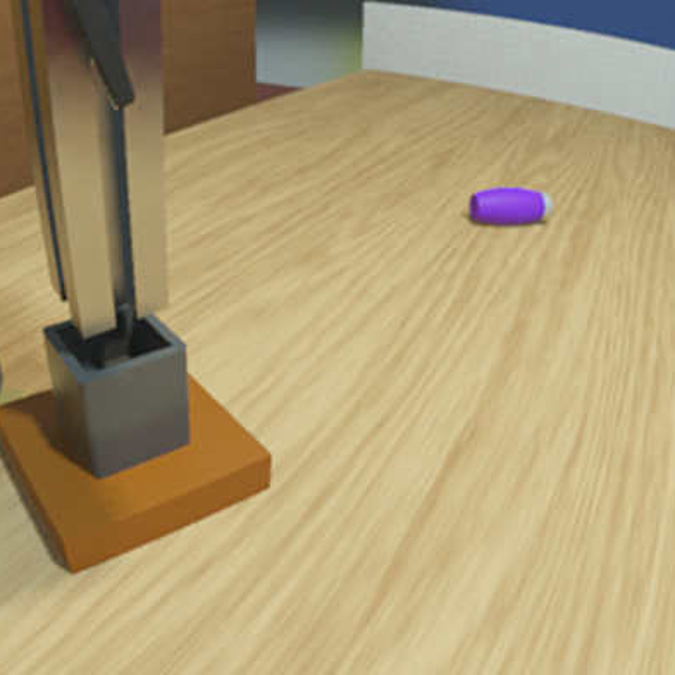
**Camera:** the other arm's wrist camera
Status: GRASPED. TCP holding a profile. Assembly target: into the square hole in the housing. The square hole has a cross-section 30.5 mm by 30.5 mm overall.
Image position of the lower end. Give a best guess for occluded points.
(108, 295)
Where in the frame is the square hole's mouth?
(111, 337)
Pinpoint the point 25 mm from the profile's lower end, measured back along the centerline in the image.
(101, 234)
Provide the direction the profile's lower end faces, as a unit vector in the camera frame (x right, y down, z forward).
[0.00, 0.77, 0.64]
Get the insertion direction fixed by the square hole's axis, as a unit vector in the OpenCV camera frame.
[0.02, 0.88, 0.47]
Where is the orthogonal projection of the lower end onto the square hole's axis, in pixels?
(108, 304)
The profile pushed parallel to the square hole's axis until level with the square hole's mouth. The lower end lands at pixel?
(111, 328)
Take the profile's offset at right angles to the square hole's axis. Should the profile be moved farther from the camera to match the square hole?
No
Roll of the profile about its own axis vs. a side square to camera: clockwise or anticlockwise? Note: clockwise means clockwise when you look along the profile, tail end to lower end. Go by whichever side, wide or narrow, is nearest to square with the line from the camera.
Anticlockwise
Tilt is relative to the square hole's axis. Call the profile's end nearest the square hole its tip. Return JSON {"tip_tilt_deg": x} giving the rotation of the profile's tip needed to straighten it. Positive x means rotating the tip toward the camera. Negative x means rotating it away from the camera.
{"tip_tilt_deg": 12}
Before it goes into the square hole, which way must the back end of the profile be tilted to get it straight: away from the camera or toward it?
The back end must be tilted 12° away from the camera.
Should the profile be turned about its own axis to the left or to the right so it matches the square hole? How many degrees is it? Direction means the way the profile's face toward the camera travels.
1° right
